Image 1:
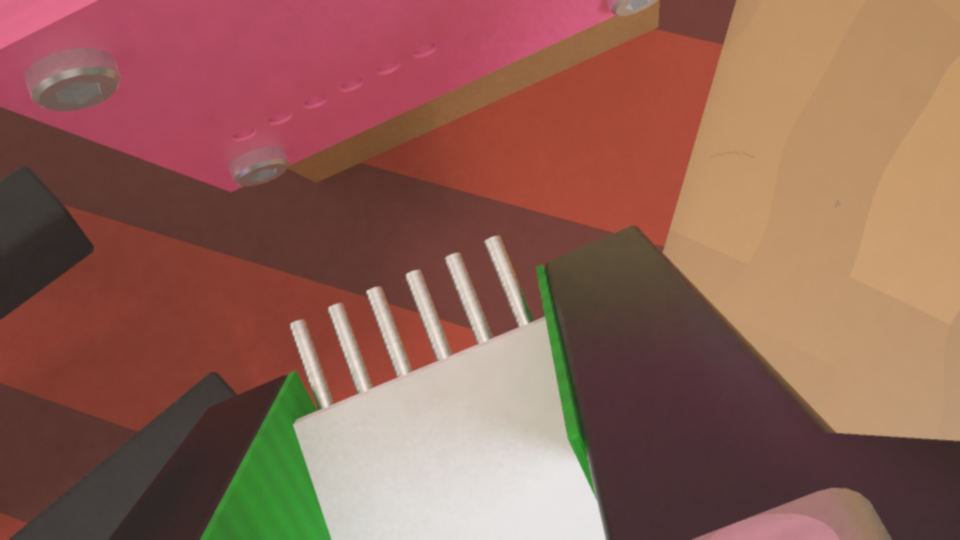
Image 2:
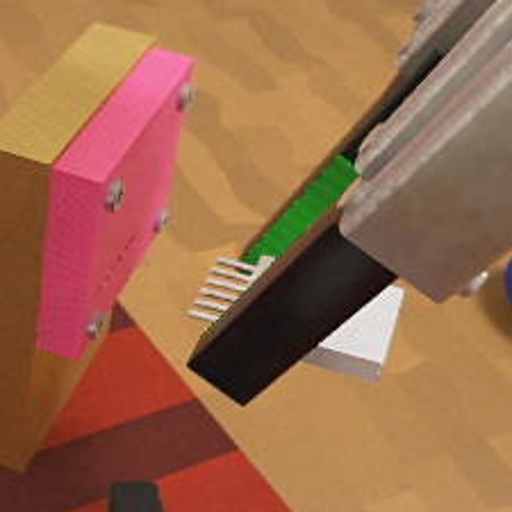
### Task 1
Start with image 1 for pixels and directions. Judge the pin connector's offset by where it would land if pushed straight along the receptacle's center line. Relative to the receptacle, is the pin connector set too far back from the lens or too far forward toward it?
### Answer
Too far forward toward the lens, 2.2 mm.

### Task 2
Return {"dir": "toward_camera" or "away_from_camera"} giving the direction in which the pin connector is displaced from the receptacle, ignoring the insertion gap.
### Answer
{"dir": "toward_camera"}

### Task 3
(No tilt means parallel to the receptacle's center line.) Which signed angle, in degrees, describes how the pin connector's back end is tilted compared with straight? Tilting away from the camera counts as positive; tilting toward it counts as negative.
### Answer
-4°

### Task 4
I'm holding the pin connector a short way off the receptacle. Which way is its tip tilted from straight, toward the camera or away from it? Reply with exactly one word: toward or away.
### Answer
away

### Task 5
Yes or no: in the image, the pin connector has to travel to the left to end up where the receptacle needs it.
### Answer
No
